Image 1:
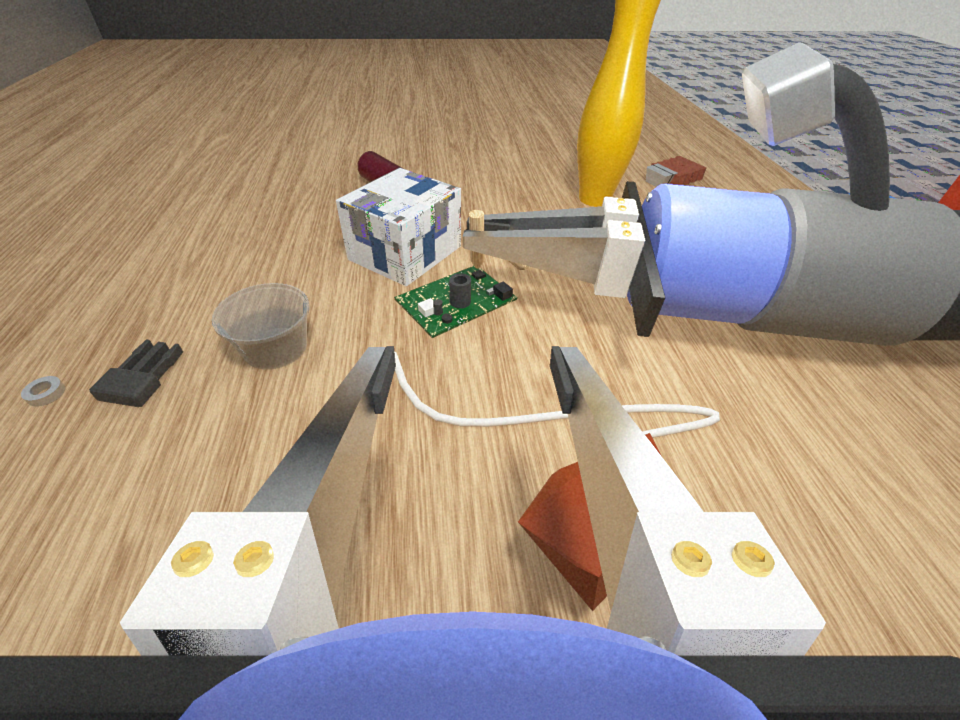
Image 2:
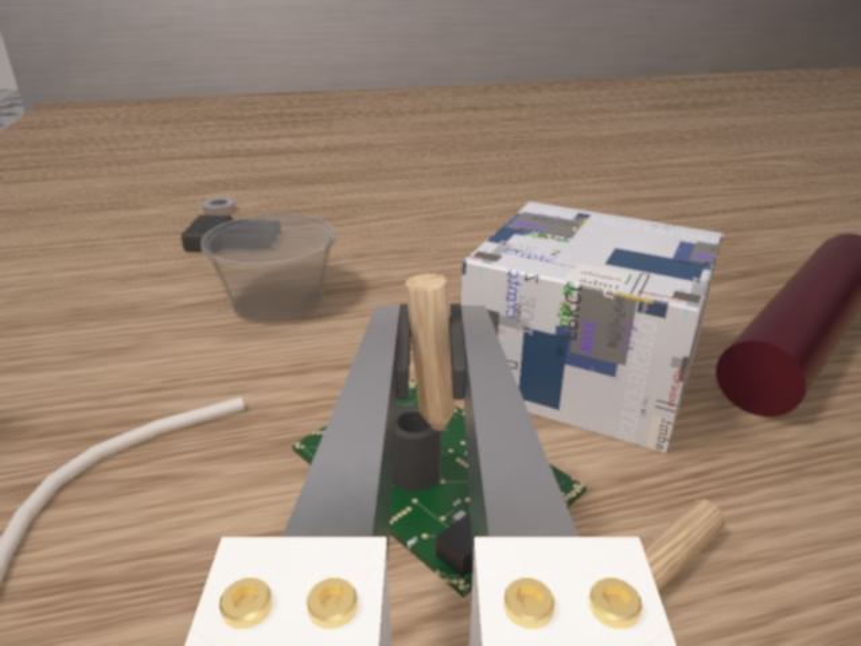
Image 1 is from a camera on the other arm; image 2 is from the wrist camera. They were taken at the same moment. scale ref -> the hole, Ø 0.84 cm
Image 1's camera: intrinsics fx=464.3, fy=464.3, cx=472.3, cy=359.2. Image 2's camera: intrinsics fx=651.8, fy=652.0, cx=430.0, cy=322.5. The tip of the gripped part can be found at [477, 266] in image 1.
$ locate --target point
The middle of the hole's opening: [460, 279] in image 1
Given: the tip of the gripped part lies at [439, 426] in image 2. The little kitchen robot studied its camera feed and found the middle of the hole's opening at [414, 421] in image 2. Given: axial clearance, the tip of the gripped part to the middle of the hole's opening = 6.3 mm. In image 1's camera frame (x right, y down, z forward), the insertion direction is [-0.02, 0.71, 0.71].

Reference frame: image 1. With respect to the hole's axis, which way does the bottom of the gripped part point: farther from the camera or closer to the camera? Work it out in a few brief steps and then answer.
Bottom at [477, 266]
30 mm back along its center line: [476, 222]
If it were straight, that would be at [479, 220]
The difference has a component of 2.1 px closer to the camera
At about 0.91 px/mm, that's 2.1 / 0.91 = 2.3 mm
Its tail end leans asin(2.3 / 30) = 4° that way, so its bottom points farther from the camera
Answer: Farther

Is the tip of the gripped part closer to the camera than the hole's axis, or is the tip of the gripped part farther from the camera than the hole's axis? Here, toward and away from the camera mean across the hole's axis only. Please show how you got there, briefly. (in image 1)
Image 1: bottom at [477, 266], hole at [460, 279]
Image 2: bottom at [439, 426], hole at [414, 421]
Let g be the gap along the axis, d the offset away from image 1's camera, and s the offset to the right in image 1
s ≈ 10.3 mm
In image 1 it looks 7.6 mm out along the axis: 0.82 g + 0.58 d - 0.01 s = 7.6
In image 2 it looks 5.5 mm across the axis (right is positive): 0.99 d + 0.1 s = 5.5
Solving: g = 6.2 mm, d = 4.5 mm
Answer: Farther

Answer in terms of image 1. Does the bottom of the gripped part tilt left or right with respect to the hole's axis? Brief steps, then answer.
Bottom at [477, 266]
30 mm back along its center line: [476, 222]
If it were straight, that would be at [479, 220]
The difference has a component of 2.6 px left
At about 1.82 px/mm, that's 2.6 / 1.82 = 1.4 mm
Its tail end leans asin(1.4 / 30) = 3° that way, so its bottom points right
Answer: Right
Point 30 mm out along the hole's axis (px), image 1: [460, 234]
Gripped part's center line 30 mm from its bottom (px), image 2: [428, 306]
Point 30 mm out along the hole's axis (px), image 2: [413, 312]
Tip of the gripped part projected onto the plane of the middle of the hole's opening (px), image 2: [438, 447]
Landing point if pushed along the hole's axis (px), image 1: [477, 275]
